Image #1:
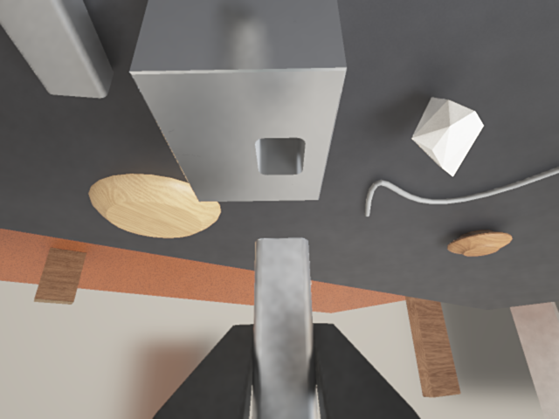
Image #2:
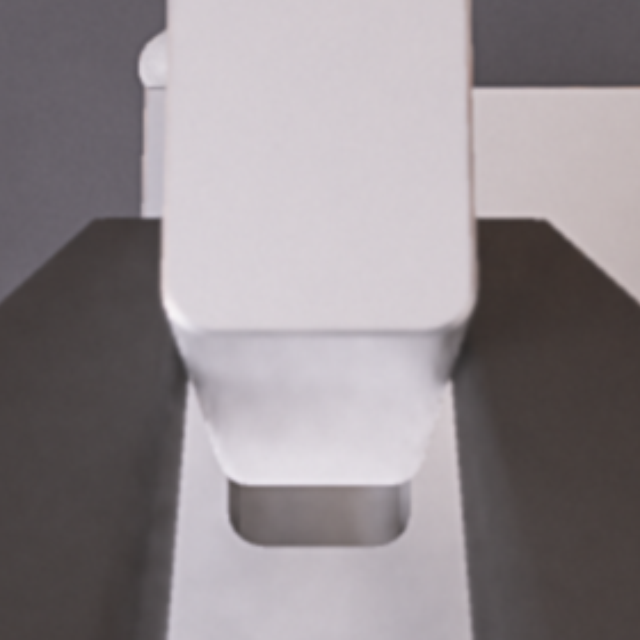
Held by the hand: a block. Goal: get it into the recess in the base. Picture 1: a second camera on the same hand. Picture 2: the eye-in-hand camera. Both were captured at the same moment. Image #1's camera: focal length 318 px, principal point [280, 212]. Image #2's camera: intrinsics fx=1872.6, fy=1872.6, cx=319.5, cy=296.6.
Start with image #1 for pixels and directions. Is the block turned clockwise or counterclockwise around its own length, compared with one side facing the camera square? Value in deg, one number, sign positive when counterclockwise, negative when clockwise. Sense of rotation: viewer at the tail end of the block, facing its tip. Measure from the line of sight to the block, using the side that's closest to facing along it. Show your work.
Across its tip, its midline runs from [258, 250] to [305, 249]
Square to the camera, that would run from [258, 250] to [305, 249]
So it's rolled about 0°
Answer: 0
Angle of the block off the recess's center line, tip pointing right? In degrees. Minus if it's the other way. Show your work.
Tip at [281, 249]
50 mm back along its center line: [284, 399]
If it were straight, that would be at [284, 399]
The difference has a component of 0.2 px right
At about 3.14 px/mm, that's 0.2 / 3.14 = 0.1 mm
Its tail end leans asin(0.1 / 50) = 0° that way
Answer: 0
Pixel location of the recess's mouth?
[280, 158]
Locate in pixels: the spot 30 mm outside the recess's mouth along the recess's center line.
[281, 219]
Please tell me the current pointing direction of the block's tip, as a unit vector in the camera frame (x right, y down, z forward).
[-0.02, -0.91, 0.42]
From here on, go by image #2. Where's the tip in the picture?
[320, 345]
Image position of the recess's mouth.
[319, 424]
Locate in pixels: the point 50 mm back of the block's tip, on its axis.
[319, 181]
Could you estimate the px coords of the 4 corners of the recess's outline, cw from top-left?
[229, 305], [409, 305], [412, 546], [227, 546]
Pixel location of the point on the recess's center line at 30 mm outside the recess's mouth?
[319, 371]
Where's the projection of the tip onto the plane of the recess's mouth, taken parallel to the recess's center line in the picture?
[320, 425]
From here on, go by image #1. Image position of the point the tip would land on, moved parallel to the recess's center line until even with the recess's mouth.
[280, 157]
